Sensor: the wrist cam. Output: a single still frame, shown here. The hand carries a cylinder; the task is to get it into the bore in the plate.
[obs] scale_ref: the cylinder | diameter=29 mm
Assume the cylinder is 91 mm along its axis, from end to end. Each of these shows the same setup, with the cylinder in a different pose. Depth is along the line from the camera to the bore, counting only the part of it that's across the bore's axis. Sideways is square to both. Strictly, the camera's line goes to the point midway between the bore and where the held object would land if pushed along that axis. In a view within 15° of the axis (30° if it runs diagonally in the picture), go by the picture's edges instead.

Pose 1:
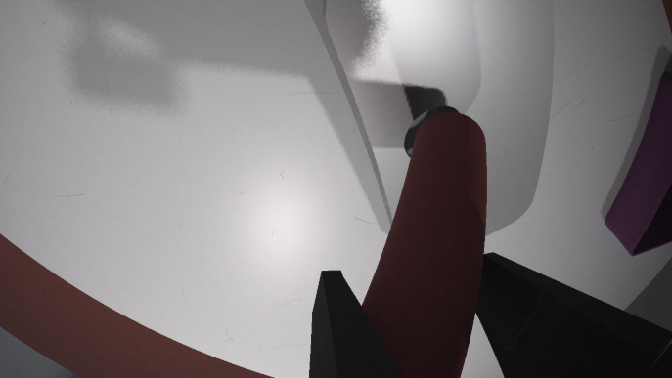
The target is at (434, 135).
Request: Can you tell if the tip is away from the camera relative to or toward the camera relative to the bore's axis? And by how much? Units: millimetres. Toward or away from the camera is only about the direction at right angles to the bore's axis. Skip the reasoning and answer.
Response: 5.0 mm toward
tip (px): (450, 144)

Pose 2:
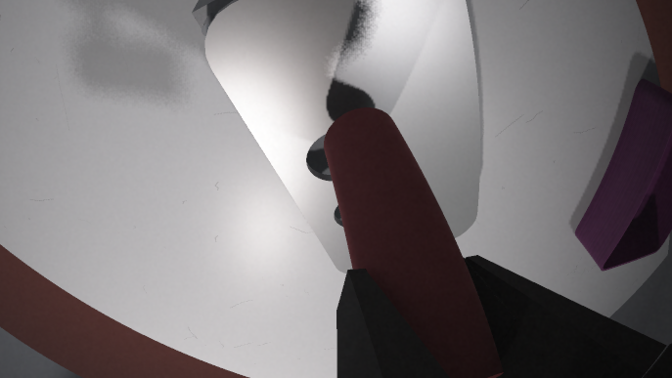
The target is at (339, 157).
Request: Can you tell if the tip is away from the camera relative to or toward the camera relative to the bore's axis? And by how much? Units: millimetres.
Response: 15.3 mm toward
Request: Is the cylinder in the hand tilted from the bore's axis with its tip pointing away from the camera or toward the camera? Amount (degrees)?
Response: 0 degrees
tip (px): (360, 140)

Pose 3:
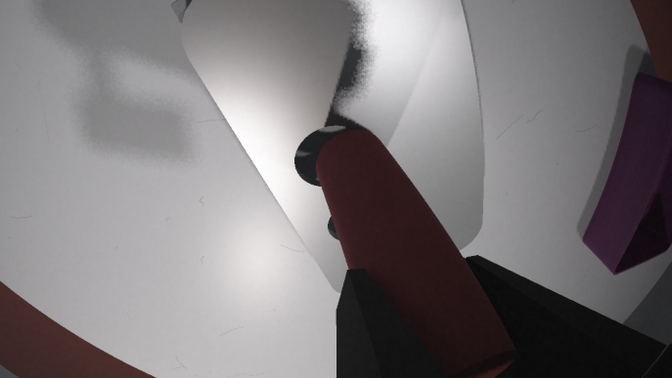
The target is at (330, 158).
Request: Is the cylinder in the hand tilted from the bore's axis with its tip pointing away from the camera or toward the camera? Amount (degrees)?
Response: 4 degrees away
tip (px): (351, 163)

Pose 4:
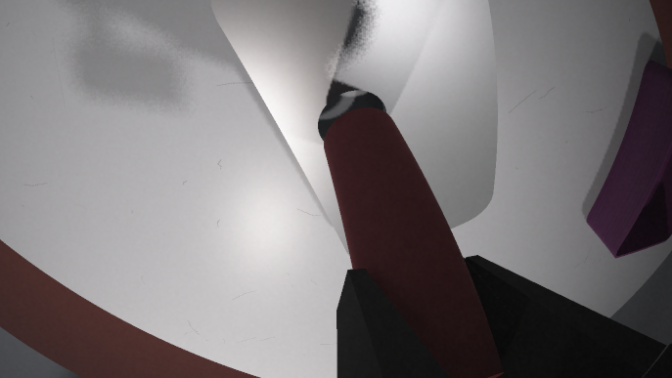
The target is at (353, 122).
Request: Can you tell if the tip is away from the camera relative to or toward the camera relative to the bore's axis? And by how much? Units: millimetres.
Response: 0.0 mm
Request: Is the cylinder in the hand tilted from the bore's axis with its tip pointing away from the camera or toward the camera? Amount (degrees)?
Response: 0 degrees
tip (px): (360, 140)

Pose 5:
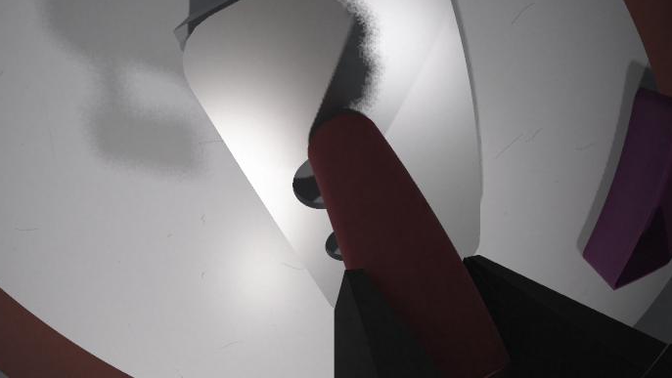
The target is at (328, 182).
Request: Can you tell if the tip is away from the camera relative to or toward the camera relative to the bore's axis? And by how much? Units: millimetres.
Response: 14.5 mm toward
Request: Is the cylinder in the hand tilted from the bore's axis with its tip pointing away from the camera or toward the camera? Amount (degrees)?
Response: 7 degrees toward
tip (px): (344, 146)

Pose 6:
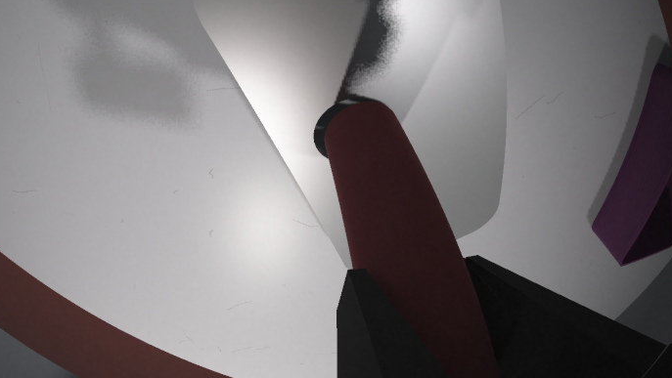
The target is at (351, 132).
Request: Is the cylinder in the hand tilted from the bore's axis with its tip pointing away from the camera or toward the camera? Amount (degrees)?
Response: 2 degrees toward
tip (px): (361, 134)

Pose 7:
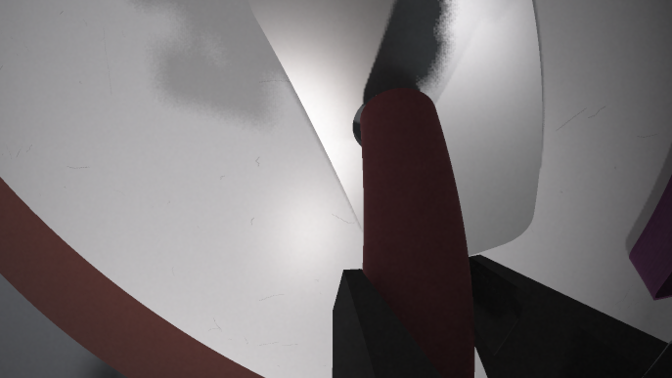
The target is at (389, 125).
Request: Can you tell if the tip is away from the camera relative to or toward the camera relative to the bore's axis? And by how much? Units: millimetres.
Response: 6.1 mm toward
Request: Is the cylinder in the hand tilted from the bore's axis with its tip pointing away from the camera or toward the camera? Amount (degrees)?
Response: 10 degrees toward
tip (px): (398, 119)

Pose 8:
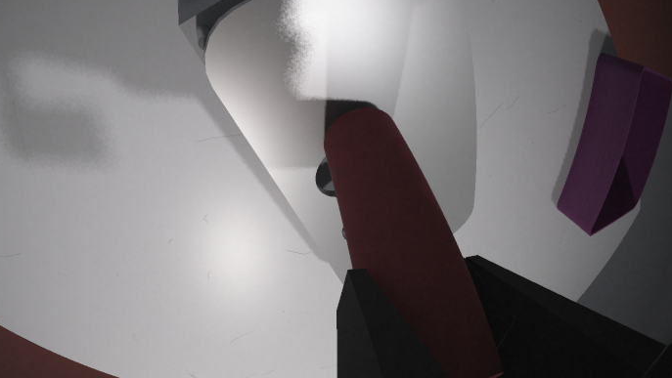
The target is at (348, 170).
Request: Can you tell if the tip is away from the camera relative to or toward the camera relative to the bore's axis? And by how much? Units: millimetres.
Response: 12.4 mm toward
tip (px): (360, 140)
